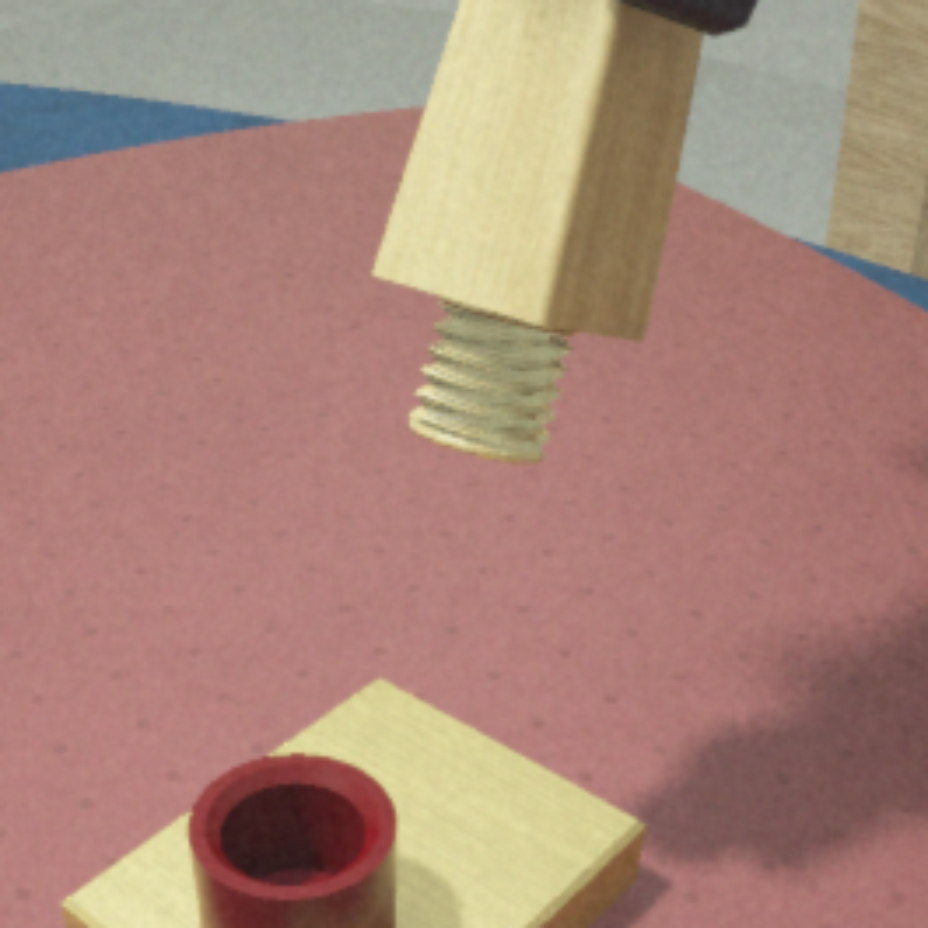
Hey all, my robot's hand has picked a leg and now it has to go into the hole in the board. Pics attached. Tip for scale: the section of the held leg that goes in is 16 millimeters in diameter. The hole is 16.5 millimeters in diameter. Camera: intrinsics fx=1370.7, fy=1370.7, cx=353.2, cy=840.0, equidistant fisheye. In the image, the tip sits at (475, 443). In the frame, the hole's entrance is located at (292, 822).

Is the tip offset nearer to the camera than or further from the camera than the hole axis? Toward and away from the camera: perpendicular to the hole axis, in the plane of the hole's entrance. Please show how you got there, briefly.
Tip at (475, 443), hole at (292, 822)
Gap along the axis ≈ 33.1 mm
Pushed straight in, it lands at (464, 678)
Its miss has a component of 144.9 px further from the camera
Scale that way ≈ 5.53 px/mm
Offset = 144.9 / 5.53 = 26.2 mm
Answer: Further

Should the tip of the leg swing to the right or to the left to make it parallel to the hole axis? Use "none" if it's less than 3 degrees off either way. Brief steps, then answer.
Tip at (475, 443)
30 mm back along its center line: (543, 183)
If it were straight, that would be at (485, 187)
The difference has a component of 65.3 px to the right
At about 9.65 px/mm, that's 65.3 / 9.65 = 6.8 mm
Its upper end leans asin(6.8 / 30) = 13° that way, so its tip points to the left
Answer: Right

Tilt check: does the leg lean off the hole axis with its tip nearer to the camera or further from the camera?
Nearer

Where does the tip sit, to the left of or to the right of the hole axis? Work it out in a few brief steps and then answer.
Tip at (475, 443), hole at (292, 822)
Gap along the axis ≈ 33.1 mm
Pushed straight in, it lands at (464, 678)
Its miss has a component of 171.5 px to the right
Scale that way ≈ 8.49 px/mm
Offset = 171.5 / 8.49 = 20.2 mm
Answer: Right
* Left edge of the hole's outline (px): (218, 822)
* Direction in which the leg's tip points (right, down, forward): [-0.22, 0.86, 0.46]
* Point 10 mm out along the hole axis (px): (288, 754)
